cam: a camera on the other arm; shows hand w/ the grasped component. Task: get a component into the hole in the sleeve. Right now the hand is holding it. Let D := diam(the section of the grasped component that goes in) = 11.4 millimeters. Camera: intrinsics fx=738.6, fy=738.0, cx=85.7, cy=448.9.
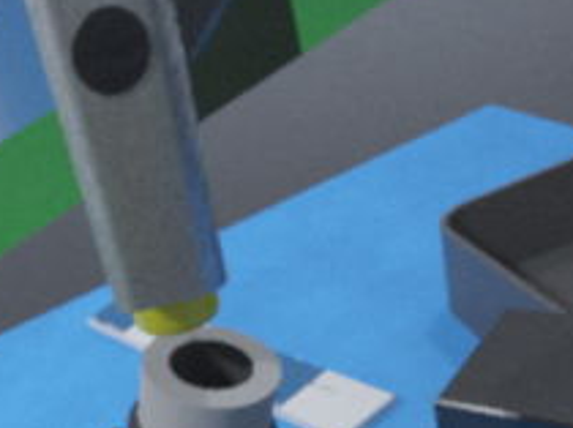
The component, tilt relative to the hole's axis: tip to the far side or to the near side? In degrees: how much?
near side, 4 deg

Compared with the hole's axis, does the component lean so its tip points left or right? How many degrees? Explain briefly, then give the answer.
Tip at (178, 315)
30 mm back along its center line: (119, 74)
If it were straight, that would be at (203, 69)
The difference has a component of 84.4 px left
At about 9.34 px/mm, that's 84.4 / 9.34 = 9.0 mm
Its rear end leans asin(9.0 / 30) = 17° that way, so its tip points right
So: right, 17 deg

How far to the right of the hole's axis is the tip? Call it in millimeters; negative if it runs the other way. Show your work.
Tip at (178, 315), hole at (210, 363)
Gap along the axis ≈ 5.7 mm
Pushed straight in, it lands at (175, 350)
Its miss has a component of 37.0 px left
Scale that way ≈ 7.42 px/mm
Offset = 37.0 / 7.42 = 5.0 mm
So: -5.0

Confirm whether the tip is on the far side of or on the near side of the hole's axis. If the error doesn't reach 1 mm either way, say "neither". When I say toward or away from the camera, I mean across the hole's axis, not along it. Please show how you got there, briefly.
Tip at (178, 315), hole at (210, 363)
Gap along the axis ≈ 5.7 mm
Pushed straight in, it lands at (175, 350)
Its miss has a component of 9.4 px to the far side
Scale that way ≈ 4.29 px/mm
Offset = 9.4 / 4.29 = 2.2 mm
So: far side

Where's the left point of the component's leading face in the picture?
(139, 322)

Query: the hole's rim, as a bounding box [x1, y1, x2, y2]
[167, 339, 254, 390]

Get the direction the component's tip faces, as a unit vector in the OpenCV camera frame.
[0.29, 0.78, 0.56]

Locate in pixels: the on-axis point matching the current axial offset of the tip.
(215, 328)
